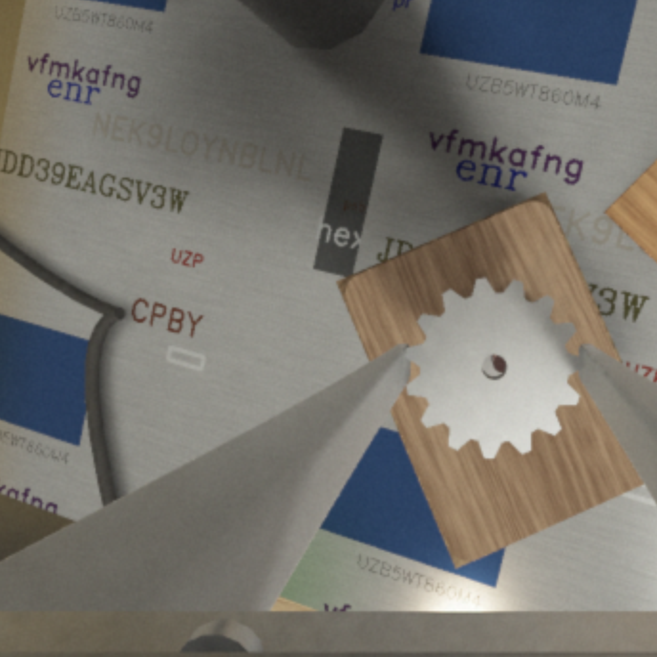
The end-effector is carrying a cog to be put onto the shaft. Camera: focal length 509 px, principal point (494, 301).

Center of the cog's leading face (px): (494, 364)
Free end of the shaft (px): (502, 363)
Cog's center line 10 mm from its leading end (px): (494, 367)
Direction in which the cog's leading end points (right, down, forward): [-0.01, 0.04, 1.00]

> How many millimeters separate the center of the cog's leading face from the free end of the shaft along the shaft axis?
Can't tell exactly when looking along the axis: roughly 0 to 17 mm. A side view would settle it.
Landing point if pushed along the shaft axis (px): (494, 362)

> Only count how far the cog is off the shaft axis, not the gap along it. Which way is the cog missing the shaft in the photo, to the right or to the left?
It's missing it to the left.

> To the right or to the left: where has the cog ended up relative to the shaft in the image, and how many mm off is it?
To the left, 3 mm

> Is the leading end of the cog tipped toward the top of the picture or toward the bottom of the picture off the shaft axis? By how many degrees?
1.4° up
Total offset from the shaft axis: 3 mm
